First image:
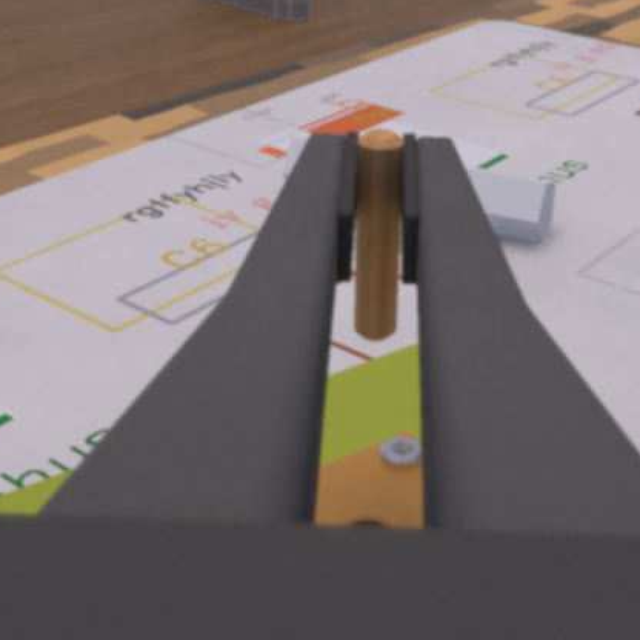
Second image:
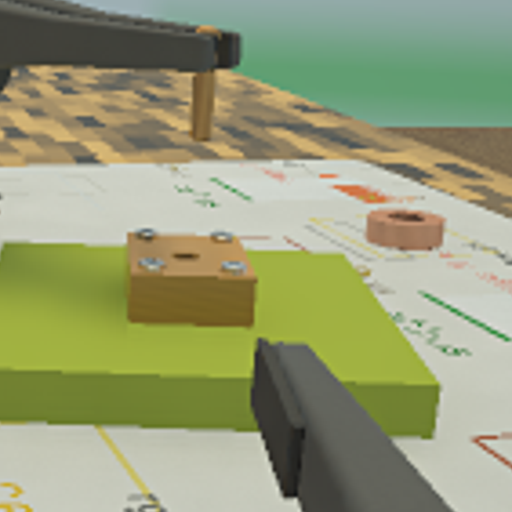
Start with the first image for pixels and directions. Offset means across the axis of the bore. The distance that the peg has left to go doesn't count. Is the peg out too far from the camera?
Yes
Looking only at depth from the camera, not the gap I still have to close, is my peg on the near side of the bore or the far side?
It's on the far side.
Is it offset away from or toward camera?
Away
